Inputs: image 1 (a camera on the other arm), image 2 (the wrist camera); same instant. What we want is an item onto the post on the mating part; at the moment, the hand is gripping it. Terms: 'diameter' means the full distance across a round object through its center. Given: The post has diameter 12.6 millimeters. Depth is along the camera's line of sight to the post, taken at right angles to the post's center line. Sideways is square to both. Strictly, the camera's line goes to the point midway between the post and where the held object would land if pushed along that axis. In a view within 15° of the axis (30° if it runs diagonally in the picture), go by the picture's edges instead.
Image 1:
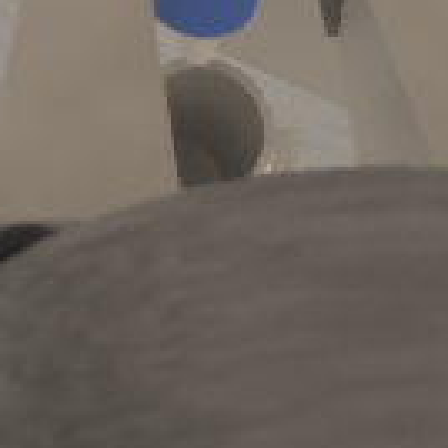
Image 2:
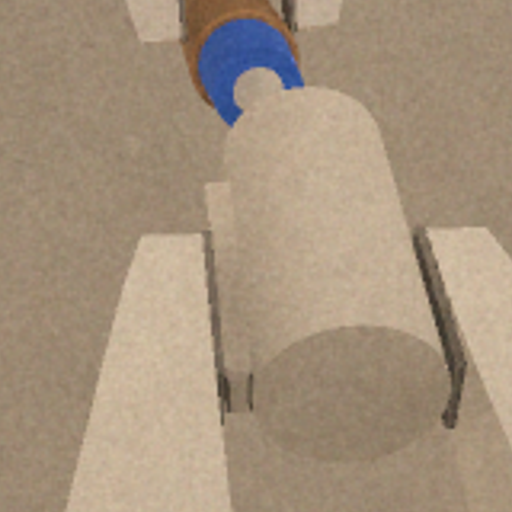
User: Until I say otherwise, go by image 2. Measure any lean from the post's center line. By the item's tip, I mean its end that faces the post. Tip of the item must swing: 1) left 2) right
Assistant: 1
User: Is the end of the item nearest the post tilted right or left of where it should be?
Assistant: right
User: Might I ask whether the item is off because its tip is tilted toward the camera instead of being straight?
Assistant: Yes
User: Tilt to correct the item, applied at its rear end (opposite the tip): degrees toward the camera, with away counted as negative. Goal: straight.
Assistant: 16°
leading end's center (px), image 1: x=203, y=128
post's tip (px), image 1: x=196, y=49
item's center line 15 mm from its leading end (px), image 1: x=186, y=162
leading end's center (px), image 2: x=302, y=150
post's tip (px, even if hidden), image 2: x=268, y=112
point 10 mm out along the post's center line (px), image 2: x=281, y=138
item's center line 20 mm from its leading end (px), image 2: x=328, y=280
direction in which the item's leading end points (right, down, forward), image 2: [-0.03, -0.57, 0.82]
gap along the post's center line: 14.4 mm
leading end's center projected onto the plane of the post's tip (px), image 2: x=282, y=112
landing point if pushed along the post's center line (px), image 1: x=211, y=48
